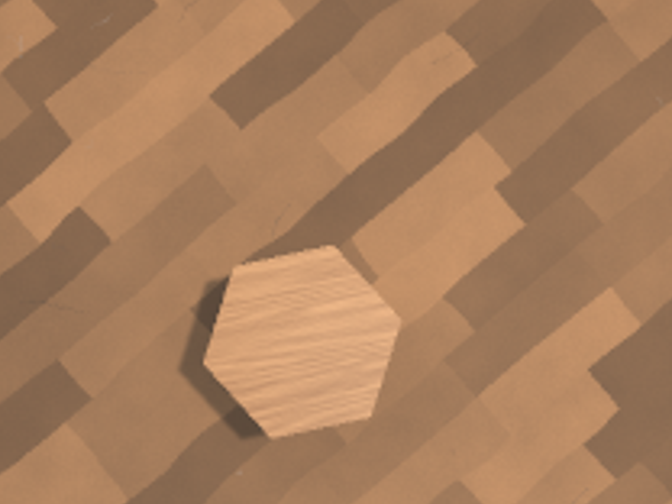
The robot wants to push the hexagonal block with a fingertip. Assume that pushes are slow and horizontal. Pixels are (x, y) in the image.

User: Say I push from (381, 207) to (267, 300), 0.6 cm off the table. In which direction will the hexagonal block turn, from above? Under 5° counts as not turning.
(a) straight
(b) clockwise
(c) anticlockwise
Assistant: c
